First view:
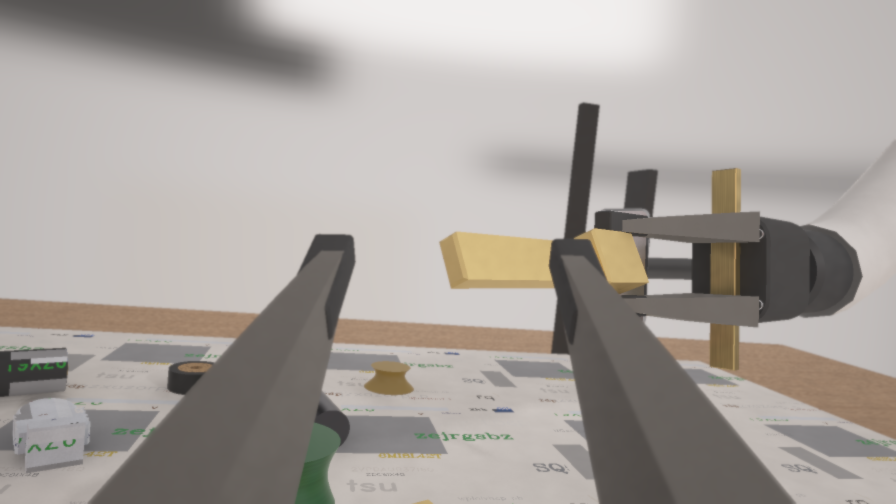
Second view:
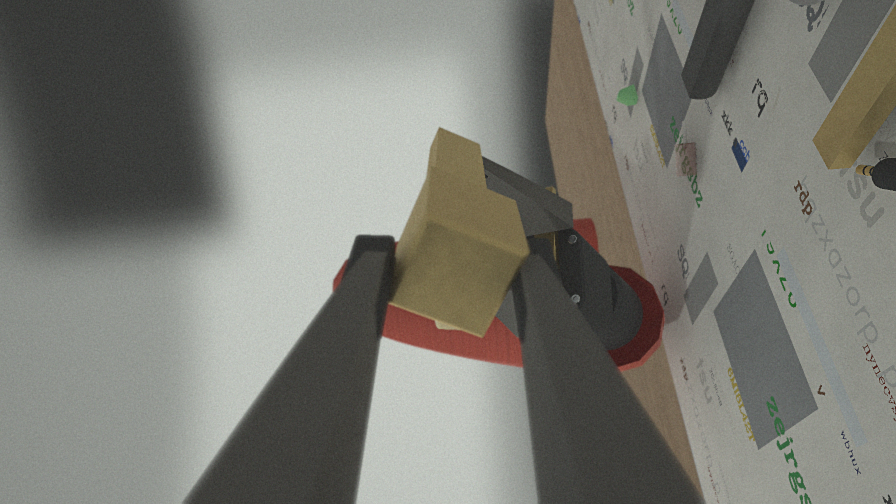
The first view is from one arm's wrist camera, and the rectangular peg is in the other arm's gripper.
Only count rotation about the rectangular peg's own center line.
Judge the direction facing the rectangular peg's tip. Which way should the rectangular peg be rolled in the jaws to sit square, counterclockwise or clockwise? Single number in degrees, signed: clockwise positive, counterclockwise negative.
22
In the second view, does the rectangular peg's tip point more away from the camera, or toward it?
away
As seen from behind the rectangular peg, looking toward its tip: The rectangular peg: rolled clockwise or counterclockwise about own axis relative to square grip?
clockwise
